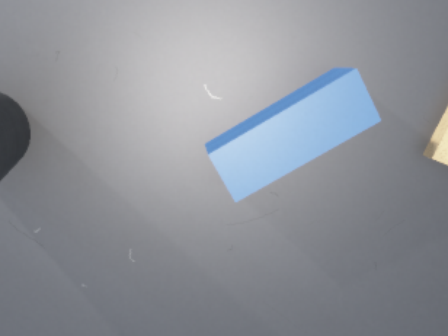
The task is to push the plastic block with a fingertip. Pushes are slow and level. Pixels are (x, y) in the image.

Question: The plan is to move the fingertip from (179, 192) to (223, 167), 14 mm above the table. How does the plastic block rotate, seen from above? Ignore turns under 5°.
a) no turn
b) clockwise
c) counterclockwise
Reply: a
